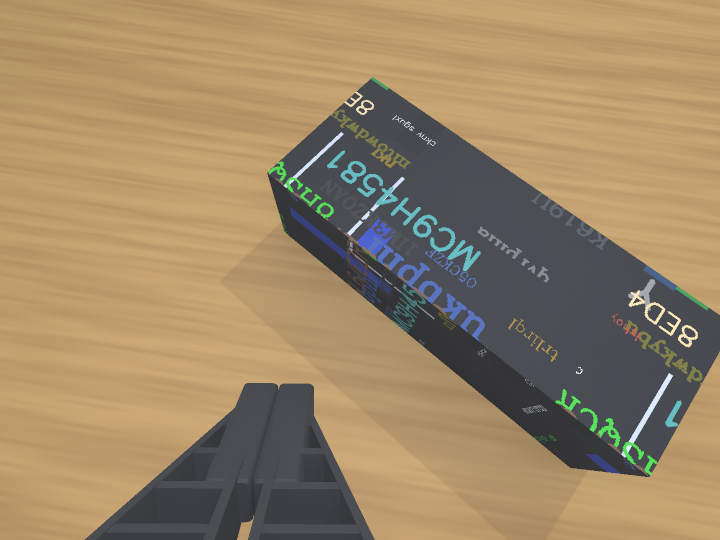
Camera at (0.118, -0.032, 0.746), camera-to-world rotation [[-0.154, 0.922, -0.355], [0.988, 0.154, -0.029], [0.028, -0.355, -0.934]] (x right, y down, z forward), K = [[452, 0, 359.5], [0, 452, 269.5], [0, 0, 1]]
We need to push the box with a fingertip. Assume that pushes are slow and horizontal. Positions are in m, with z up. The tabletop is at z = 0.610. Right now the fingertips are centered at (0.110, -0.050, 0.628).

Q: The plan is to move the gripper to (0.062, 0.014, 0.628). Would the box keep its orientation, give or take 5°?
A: No
